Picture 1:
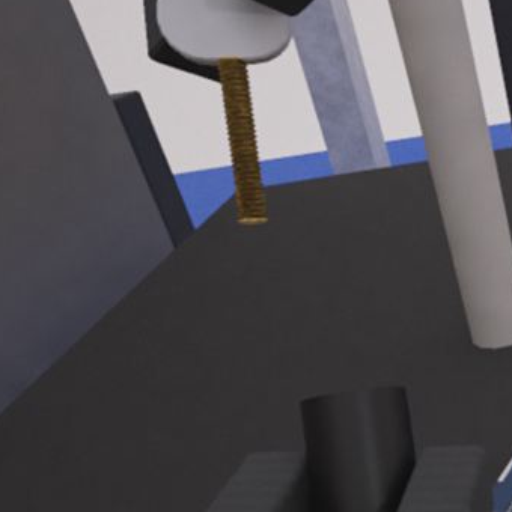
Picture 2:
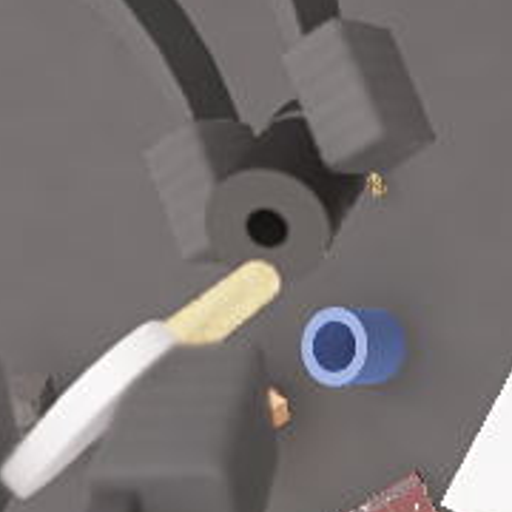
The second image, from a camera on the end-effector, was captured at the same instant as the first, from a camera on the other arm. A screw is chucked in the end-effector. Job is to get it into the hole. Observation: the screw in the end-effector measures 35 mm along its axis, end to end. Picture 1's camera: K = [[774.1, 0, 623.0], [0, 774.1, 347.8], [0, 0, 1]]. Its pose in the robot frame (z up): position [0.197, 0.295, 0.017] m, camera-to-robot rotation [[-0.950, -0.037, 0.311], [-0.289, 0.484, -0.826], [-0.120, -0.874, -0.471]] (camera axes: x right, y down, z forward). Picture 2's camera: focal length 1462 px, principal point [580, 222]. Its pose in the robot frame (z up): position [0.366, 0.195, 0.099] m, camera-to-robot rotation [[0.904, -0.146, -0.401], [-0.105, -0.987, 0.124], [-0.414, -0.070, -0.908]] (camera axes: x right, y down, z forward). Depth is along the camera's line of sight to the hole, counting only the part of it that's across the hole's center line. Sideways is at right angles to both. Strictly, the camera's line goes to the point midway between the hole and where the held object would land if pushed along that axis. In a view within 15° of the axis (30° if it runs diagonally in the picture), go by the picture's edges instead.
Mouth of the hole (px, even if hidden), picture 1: [354, 395]
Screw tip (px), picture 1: [253, 222]
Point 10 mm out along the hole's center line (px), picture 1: [344, 326]
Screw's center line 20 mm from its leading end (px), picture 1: [235, 81]
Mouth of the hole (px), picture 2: [266, 228]
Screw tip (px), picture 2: [260, 280]
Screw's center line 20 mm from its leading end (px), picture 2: [150, 363]
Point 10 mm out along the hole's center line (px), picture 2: [240, 267]
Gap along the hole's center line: 27 mm
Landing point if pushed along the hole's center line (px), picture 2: [330, 171]
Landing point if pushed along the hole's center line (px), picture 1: [276, 407]
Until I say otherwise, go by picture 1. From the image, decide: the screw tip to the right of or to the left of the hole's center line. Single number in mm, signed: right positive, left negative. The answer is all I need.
-10
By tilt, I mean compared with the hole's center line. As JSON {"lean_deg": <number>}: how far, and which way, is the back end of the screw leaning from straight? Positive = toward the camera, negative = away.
{"lean_deg": 11.2}
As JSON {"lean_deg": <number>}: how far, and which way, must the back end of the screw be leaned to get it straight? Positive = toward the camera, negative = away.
{"lean_deg": -11.2}
